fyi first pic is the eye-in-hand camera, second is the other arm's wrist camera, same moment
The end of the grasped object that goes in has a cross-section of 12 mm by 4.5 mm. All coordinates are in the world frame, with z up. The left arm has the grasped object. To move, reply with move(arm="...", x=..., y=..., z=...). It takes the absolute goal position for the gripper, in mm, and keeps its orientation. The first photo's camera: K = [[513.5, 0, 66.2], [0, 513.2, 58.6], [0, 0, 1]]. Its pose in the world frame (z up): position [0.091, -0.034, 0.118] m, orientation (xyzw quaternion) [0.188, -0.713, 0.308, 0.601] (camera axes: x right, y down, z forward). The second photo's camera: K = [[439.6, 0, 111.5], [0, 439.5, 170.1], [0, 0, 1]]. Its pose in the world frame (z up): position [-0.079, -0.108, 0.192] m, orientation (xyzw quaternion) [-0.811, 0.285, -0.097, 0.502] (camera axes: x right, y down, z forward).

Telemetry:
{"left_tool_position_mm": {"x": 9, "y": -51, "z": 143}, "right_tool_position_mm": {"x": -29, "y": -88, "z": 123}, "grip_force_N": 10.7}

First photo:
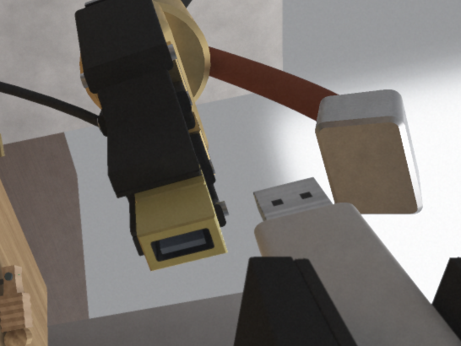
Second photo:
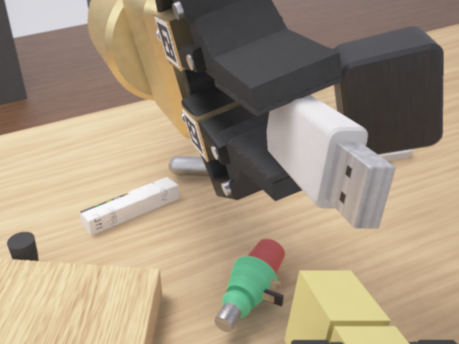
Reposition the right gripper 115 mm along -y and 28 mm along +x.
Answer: move(arm="right", x=-1, y=-203, z=123)

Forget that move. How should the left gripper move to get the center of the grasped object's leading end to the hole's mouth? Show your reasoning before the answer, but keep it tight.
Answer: Now at {"x": 9, "y": -51, "z": 143}
Move by {"x": -8, "y": 3, "z": -22}
x: 9 - 8 = 1
y: -51 + 3 = -48
z: 143 - 22 = 121
Answer: move(arm="left", x=1, y=-48, z=121)

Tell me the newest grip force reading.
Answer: 10.7 N
